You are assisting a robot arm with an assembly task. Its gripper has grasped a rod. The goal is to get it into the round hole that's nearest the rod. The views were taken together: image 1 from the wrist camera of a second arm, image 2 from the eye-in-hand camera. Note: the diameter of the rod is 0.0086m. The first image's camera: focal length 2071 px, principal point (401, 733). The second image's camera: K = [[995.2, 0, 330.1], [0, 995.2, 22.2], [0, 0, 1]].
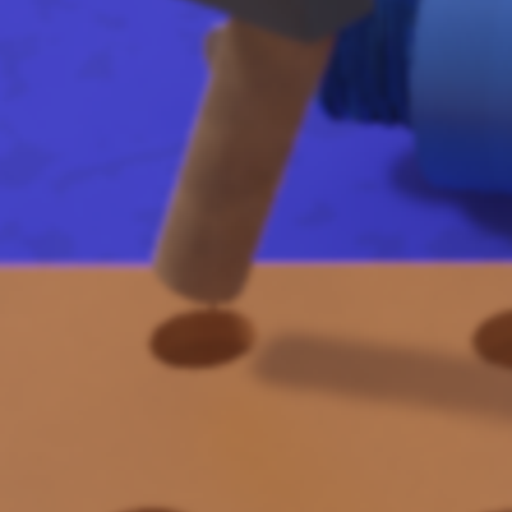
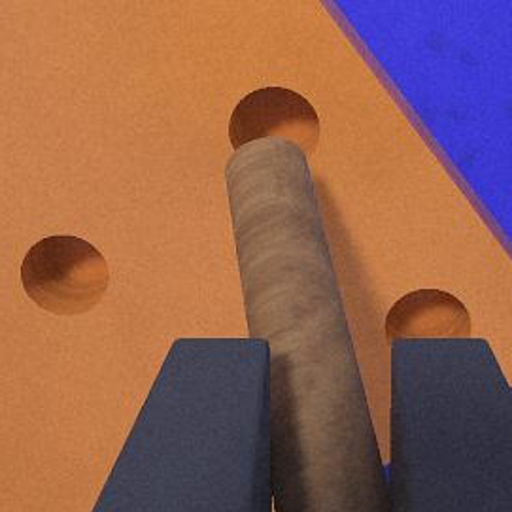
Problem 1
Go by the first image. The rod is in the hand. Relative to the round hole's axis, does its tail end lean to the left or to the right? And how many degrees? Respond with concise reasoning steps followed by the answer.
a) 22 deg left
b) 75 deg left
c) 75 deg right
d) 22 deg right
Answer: Tip at (199, 272)
20 mm back along its center line: (261, 86)
If it were straight, that would be at (166, 63)
The difference has a component of 89.4 px to the right
At about 12.13 px/mm, that's 89.4 / 12.13 = 7.4 mm
Its tail end leans asin(7.4 / 20) = 22° that way, so its tip points to the left
Answer: d
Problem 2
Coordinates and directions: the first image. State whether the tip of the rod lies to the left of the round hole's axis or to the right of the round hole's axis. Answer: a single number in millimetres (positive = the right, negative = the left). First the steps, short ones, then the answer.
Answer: Tip at (199, 272), round hole at (202, 338)
Gap along the axis ≈ 7.8 mm
Pushed straight in, it lands at (210, 345)
Its miss has a component of 6.4 px to the right
Scale that way ≈ 10.86 px/mm
Offset = 6.4 / 10.86 = 0.6 mm
Answer: 0.6
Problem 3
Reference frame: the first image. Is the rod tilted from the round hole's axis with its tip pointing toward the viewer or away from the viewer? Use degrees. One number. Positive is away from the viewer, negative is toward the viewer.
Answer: 9
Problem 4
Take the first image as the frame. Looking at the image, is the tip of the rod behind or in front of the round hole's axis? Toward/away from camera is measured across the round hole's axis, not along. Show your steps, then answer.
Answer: The first image: tip at (199, 272), round hole at (202, 338)
The second image: tip at (266, 168), round hole at (274, 130)
Let g be the gap along the axis, d the offset away from the first image's camera, and s the offset to the right in the first image
s ≈ 0.6 mm
In the first image it looks 5.7 mm out along the axis: 0.84 g + 0.55 d = 5.7
In the second image it looks 4.0 mm out along the axis: 0.34 g - 0.81 d + 0.47 s = 4.0
Solving: g = 7.7 mm, d = -1.4 mm
Answer: In front
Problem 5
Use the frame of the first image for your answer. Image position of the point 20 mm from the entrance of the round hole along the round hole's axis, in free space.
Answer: (171, 141)
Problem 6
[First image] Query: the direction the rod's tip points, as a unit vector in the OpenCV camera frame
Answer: [-0.33, 0.60, 0.73]
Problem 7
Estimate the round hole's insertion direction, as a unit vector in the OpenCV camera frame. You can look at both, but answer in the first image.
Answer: [0.07, 0.71, 0.70]
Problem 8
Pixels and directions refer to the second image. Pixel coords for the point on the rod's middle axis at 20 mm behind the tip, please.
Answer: (296, 323)
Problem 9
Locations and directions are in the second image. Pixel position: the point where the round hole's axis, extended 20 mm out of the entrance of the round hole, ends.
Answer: (262, 204)
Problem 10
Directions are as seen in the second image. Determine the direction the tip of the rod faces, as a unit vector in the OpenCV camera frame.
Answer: [-0.19, -0.55, 0.81]
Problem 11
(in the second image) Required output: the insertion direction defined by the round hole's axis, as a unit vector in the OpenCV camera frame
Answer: [0.00, -0.23, 0.97]
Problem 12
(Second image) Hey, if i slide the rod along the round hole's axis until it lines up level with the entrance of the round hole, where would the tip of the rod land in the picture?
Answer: (270, 142)
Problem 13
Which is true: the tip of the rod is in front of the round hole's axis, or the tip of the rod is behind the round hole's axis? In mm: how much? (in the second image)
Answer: 1.5 mm behind
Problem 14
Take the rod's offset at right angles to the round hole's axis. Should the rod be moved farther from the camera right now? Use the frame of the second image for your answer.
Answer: No
